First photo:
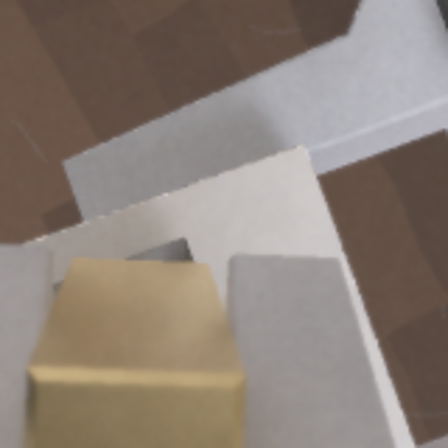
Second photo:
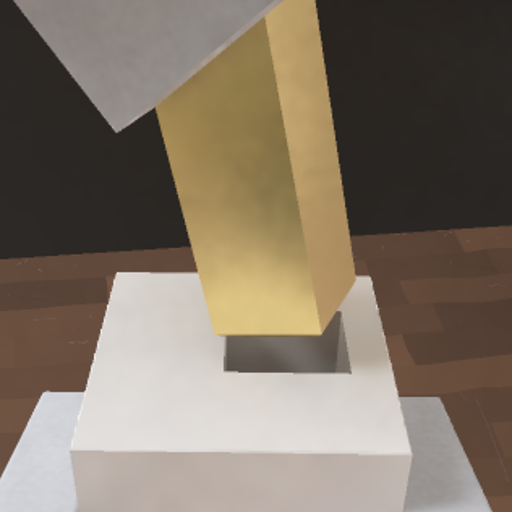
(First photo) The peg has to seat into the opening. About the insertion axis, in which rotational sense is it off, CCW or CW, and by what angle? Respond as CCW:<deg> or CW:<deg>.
CW:22.1
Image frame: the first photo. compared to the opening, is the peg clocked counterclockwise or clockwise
clockwise
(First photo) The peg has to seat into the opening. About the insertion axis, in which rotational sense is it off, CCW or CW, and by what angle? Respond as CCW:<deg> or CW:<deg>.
CW:22.1
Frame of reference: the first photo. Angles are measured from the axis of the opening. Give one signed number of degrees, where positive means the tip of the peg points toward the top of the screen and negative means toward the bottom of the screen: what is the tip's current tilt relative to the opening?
13.2
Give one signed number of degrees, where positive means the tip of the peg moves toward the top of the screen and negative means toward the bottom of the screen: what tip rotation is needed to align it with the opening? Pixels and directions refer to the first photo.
-13.2
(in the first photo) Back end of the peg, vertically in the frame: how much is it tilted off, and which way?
13.2°, down
